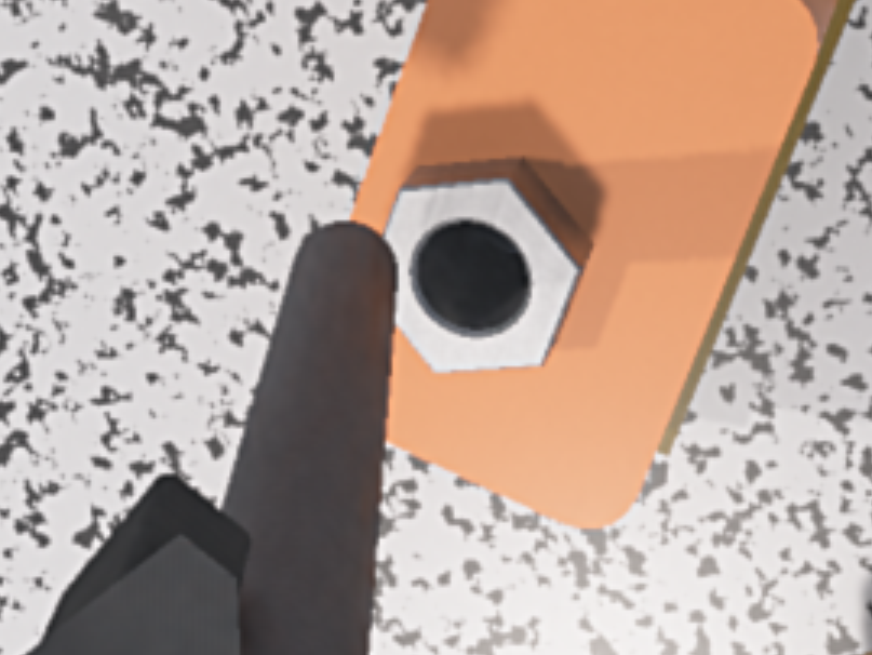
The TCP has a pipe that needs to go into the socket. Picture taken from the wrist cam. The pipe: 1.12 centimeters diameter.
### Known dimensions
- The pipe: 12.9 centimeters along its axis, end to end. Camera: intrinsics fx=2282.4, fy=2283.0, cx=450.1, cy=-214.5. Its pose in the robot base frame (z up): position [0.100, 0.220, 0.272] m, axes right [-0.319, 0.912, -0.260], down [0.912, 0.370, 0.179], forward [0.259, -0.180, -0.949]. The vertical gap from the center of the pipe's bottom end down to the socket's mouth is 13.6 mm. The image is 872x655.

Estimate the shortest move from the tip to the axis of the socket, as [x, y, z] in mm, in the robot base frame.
[1.4, 10.9, 0.0]
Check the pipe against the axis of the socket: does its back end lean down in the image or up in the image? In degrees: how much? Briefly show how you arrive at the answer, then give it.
Tip at x=345, y=274
50 mm back along its center line: x=319, y=412
If it were straight, that would be at x=160, y=506
The difference has a component of 99.4 px up in the image
At about 11.35 px/mm, that's 99.4 / 11.35 = 8.8 mm
Its back end leans asin(8.8 / 50) = 10° that way, so its tip points down in the image
So: Up, 10°
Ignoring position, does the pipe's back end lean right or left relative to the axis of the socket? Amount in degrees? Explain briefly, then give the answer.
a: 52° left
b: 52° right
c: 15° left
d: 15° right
Tip at x=345, y=274
50 mm back along its center line: x=319, y=412
If it were straight, that would be at x=160, y=506
The difference has a component of 151.4 px right
At about 11.62 px/mm, that's 151.4 / 11.62 = 13.0 mm
Its back end leans asin(13.0 / 50) = 15° that way, so its tip points left
So: d
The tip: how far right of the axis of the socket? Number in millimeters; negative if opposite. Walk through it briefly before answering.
Tip at x=345, y=274, socket at x=470, y=278
Gap along the axis ≈ 13.6 mm
Pushed straight in, it lands at x=382, y=226
Its miss has a component of 87.8 px left
Scale that way ≈ 8.93 px/mm
Offset = 87.8 / 8.93 = 9.8 mm
So: -9.8
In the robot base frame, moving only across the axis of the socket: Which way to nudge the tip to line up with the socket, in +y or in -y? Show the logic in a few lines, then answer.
Move right ≈ 9.8 mm, along [-0.33, 0.94, 0.00]
Move down in the image ≈ 4.9 mm, along [0.94, 0.33, 0.00]
y: 9.8 × 0.94 + 4.9 × 0.33 = 10.8 mm
So: +y
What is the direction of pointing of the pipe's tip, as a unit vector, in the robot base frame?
[0.25, -0.19, -0.95]
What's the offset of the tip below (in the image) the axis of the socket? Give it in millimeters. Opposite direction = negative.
-4.9
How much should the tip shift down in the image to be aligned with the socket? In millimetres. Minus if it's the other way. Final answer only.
+4.9
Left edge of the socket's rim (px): x=414, y=272
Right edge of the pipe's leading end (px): x=399, y=276
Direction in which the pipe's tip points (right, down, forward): [-0.01, -0.01, 1.00]
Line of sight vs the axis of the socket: 27°
